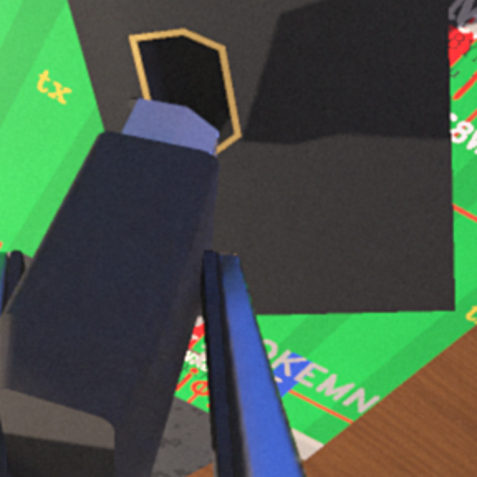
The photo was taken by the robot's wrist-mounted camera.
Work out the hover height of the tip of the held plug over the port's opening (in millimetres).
12 mm
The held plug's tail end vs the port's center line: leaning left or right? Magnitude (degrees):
Left, 7°
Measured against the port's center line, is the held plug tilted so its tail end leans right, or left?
Left
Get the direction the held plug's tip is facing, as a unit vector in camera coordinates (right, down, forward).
[0.32, -0.60, 0.73]
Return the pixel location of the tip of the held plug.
[176, 161]
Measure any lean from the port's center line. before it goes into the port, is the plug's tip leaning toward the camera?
yes
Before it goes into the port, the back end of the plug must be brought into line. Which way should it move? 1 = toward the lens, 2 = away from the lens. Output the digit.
1
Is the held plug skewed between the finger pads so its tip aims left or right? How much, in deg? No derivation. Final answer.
Right, 18°
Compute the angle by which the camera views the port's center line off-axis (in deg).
32°
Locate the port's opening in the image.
[188, 97]
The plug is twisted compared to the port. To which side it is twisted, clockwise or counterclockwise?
Clockwise
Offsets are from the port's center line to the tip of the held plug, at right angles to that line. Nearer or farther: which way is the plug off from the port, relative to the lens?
Farther
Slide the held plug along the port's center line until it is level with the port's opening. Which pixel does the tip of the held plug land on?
[185, 118]
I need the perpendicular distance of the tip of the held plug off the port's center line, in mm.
4 mm
